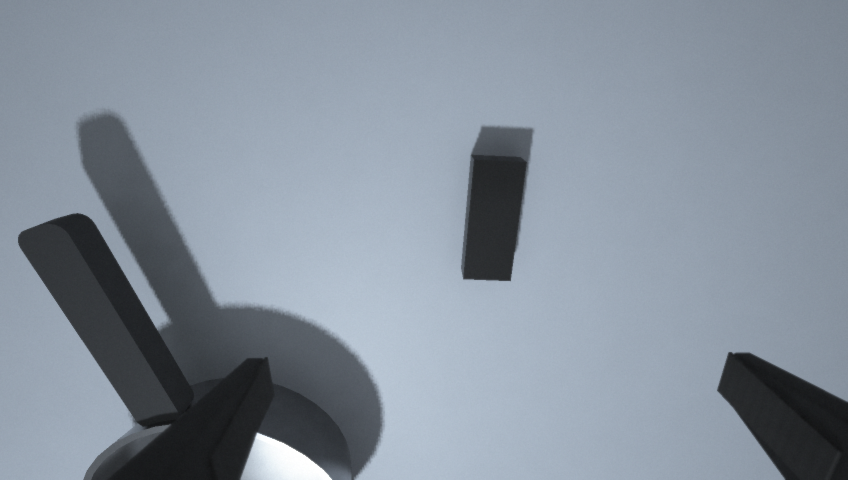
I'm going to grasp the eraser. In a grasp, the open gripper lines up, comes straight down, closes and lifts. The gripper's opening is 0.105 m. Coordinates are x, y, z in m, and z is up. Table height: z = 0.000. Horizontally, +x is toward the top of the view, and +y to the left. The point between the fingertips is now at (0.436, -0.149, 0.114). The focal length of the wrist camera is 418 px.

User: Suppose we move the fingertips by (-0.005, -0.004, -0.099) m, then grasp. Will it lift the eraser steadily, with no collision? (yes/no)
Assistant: no
